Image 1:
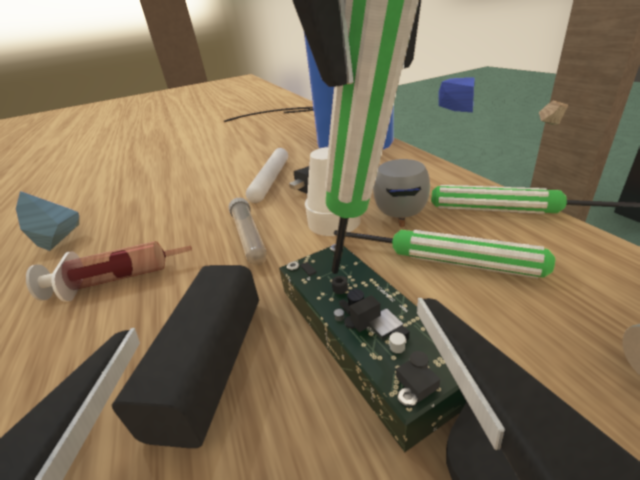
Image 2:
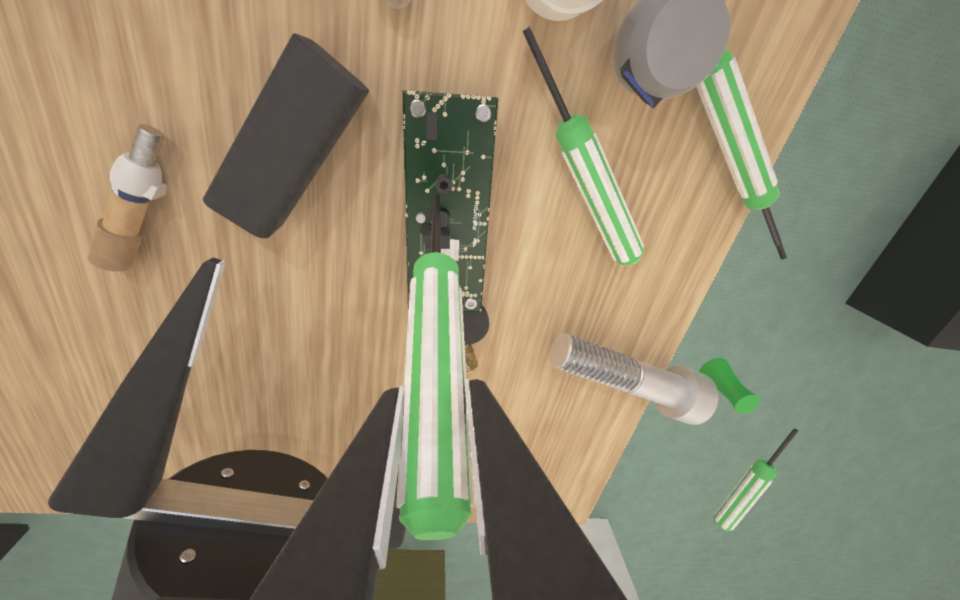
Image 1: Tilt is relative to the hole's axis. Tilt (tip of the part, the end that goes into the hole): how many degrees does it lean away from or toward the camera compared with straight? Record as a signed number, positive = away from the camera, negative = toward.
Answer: 17.8°
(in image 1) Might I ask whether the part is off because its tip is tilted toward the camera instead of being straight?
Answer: No
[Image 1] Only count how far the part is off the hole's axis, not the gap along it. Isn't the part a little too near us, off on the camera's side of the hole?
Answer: Yes
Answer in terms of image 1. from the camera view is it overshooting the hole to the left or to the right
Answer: to the left
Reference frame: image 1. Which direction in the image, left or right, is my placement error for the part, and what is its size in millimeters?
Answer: Left, 1.3 mm
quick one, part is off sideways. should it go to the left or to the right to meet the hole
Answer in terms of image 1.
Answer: to the right
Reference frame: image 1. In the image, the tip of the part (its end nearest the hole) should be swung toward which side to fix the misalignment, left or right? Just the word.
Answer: right
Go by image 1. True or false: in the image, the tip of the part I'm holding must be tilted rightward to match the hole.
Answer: True
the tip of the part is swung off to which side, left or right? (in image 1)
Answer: left
